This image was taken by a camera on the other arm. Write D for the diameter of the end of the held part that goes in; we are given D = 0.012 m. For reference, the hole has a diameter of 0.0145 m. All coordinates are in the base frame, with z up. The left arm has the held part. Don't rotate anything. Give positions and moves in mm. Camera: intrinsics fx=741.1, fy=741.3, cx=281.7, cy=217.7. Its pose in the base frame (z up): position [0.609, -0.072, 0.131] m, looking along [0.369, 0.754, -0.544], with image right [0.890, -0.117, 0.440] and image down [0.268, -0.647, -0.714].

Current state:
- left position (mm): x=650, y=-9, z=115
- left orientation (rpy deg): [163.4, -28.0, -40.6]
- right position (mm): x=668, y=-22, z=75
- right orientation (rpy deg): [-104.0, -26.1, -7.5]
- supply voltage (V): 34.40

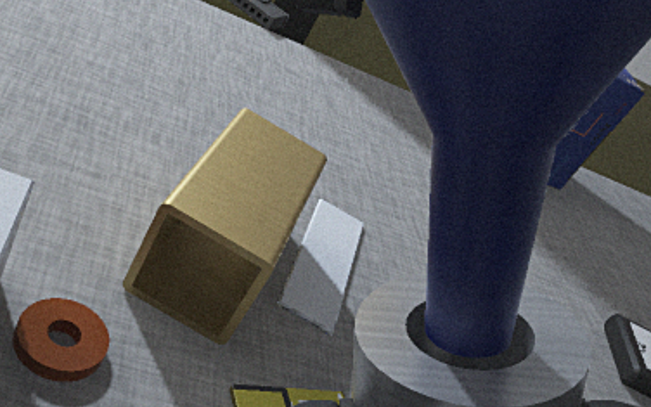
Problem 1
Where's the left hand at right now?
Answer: x=650, y=-9, z=115
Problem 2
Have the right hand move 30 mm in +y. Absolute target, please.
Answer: x=668, y=8, z=75
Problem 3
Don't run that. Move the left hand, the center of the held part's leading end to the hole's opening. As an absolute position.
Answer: x=650, y=-9, z=115
